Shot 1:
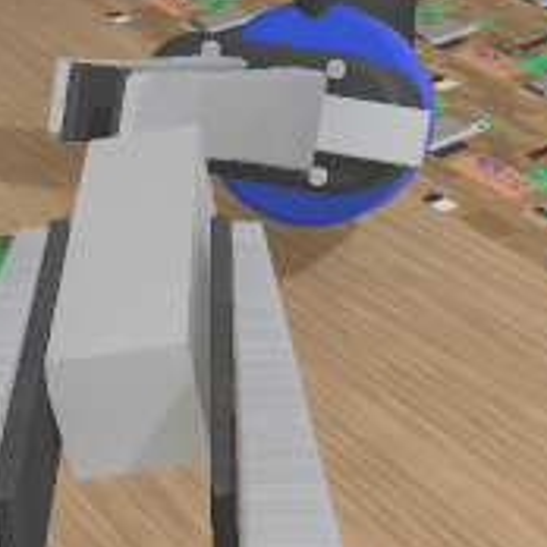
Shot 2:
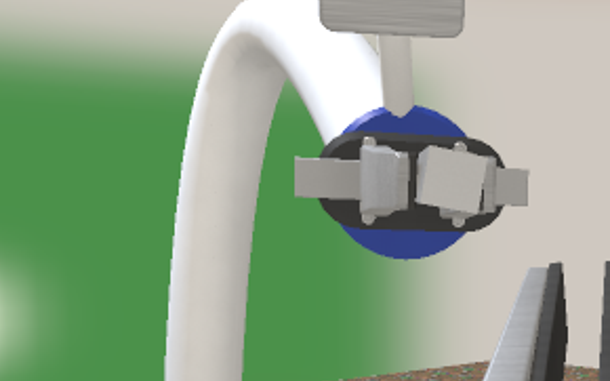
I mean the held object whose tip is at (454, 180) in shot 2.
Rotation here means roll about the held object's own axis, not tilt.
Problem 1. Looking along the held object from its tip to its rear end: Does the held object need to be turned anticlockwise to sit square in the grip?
Yes
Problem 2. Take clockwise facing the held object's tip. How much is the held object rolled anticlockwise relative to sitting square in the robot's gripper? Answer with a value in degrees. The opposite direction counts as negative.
-9
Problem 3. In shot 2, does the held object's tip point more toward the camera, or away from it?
Toward
